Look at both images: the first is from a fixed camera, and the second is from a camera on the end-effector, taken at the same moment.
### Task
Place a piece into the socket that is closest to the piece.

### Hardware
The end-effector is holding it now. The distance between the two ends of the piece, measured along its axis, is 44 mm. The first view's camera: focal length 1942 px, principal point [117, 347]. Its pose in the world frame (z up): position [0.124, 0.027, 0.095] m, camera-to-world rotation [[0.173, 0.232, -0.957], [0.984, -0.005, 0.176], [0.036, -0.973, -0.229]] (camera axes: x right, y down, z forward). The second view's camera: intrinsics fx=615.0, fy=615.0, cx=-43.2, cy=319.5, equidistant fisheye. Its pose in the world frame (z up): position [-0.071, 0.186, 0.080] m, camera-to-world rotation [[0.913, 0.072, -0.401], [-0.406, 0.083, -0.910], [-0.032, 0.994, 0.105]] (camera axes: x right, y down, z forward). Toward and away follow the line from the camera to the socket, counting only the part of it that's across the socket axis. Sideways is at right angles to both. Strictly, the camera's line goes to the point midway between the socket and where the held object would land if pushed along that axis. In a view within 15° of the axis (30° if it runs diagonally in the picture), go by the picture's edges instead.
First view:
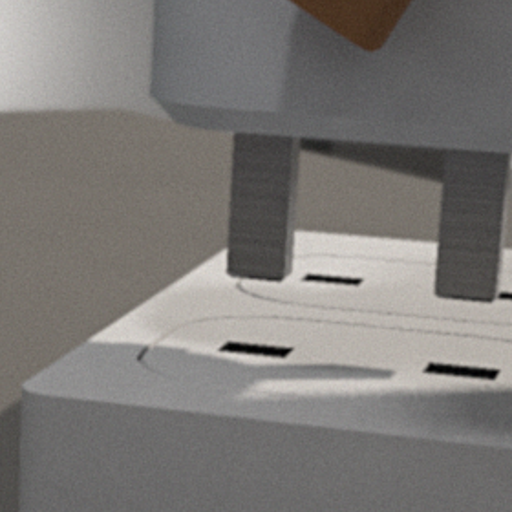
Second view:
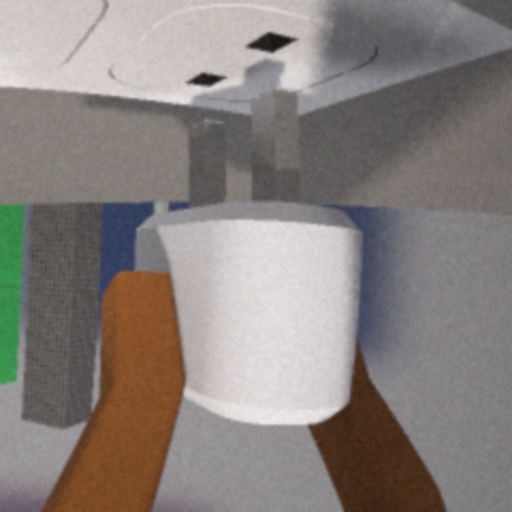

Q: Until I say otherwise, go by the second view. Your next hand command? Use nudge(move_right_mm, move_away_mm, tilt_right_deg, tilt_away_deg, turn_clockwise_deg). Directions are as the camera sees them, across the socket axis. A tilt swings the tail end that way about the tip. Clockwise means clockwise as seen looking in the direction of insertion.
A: nudge(0.0, -0.1, 0, 0, 0)
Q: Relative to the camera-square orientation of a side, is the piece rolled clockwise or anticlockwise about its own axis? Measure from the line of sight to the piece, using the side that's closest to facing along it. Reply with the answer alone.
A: clockwise
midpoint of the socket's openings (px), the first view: [357, 360]
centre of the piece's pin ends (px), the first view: [361, 287]
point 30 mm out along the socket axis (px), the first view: [376, 75]
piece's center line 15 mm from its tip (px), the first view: [371, 145]
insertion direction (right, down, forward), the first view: [-0.04, 0.97, 0.23]
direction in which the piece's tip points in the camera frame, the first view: [-0.04, 0.97, 0.23]
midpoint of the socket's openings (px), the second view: [235, 63]
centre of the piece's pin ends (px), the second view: [237, 110]
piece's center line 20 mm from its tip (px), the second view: [236, 237]
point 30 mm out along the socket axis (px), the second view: [236, 251]
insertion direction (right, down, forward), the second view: [0.03, -0.99, -0.11]
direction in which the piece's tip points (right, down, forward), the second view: [0.03, -0.99, -0.10]
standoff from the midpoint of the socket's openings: 7.8 mm
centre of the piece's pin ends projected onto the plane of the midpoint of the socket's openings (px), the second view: [235, 63]
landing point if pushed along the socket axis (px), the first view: [356, 360]
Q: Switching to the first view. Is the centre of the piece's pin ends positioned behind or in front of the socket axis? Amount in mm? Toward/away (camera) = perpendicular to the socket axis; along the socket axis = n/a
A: 0.0 mm
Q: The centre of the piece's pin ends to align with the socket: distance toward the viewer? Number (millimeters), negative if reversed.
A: 0.0
